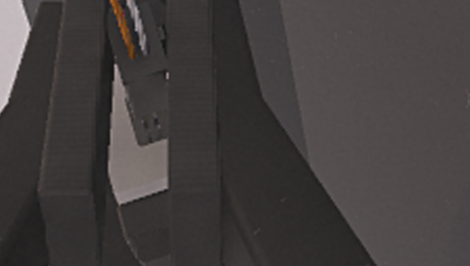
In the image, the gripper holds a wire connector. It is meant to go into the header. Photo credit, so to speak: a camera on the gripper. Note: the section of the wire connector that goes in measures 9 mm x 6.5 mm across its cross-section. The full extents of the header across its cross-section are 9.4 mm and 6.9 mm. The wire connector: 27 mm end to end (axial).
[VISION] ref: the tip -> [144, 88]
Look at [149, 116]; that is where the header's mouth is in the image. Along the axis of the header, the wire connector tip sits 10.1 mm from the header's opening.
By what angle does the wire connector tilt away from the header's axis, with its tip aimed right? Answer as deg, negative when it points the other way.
0
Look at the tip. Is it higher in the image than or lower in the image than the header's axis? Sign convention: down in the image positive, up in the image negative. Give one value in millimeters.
-2
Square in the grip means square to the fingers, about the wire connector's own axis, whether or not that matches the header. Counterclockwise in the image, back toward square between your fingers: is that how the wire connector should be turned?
No
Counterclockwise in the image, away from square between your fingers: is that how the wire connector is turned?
Yes
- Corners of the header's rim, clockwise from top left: [123, 97], [160, 85], [175, 135], [138, 147]
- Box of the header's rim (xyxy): [123, 85, 175, 147]
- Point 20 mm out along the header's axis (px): [143, 86]
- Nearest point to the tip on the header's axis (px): [146, 102]
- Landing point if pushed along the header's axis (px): [147, 102]
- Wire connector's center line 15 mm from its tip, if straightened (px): [139, 63]
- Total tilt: 0°
